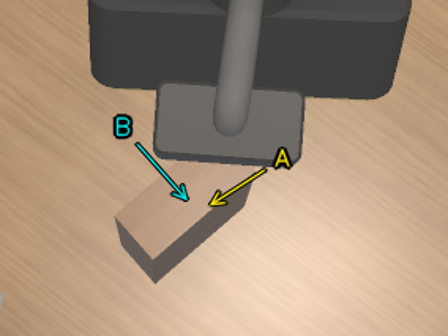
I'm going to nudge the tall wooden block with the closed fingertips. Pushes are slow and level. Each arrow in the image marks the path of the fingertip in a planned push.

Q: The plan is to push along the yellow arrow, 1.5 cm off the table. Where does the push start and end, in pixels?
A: From (264, 170) to (211, 204)

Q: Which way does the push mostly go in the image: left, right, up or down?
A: left

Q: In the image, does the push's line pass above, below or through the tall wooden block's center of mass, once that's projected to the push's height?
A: Through it

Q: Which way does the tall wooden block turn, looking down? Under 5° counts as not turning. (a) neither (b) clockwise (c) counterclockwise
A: a
